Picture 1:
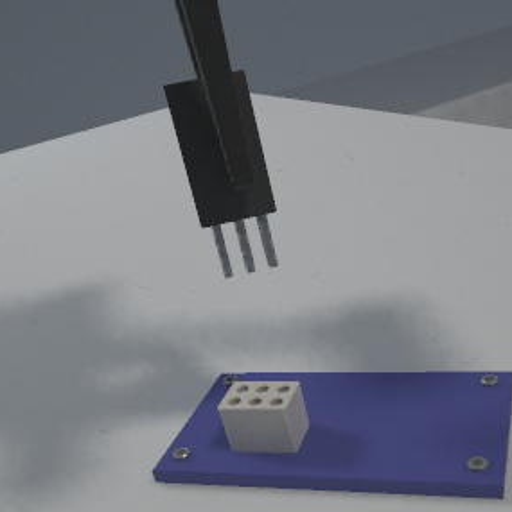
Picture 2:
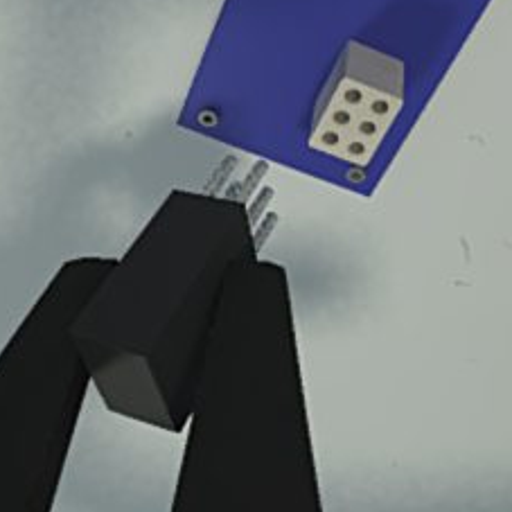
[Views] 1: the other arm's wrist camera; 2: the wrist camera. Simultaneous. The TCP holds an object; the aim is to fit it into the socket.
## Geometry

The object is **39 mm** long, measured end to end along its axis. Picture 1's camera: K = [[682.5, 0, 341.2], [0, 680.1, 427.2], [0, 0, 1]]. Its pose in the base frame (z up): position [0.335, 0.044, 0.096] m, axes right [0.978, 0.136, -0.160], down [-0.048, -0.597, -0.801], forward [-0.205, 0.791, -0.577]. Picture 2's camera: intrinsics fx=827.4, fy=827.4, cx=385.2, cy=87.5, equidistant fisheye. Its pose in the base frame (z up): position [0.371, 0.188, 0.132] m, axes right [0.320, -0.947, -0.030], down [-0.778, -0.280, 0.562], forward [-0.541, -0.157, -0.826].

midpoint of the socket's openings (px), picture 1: [258, 394]
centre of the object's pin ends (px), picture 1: [250, 271]
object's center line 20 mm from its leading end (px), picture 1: [227, 178]
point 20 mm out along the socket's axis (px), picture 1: [237, 315]
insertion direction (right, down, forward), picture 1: [0.16, 0.80, 0.58]
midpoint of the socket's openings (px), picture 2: [354, 123]
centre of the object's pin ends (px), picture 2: [252, 188]
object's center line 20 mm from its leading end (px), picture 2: [192, 280]
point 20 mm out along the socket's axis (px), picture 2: [347, 199]
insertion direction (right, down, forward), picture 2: [0.03, -0.56, 0.83]
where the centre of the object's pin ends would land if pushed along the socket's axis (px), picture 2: [273, 99]
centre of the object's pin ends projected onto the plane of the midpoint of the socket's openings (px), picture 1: [273, 360]
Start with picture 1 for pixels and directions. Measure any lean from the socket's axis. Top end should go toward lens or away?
toward
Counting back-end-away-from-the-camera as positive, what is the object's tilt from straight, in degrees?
15.6 degrees
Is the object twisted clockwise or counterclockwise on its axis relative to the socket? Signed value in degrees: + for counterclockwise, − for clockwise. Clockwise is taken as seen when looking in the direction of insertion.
28.5
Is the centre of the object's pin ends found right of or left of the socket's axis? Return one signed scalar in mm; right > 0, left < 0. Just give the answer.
5.4
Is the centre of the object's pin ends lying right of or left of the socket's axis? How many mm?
5.4 mm right
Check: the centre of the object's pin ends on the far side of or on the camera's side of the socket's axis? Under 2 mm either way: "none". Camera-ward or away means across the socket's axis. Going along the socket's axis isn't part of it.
far side
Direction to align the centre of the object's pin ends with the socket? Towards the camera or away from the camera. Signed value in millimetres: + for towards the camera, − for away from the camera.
13.8
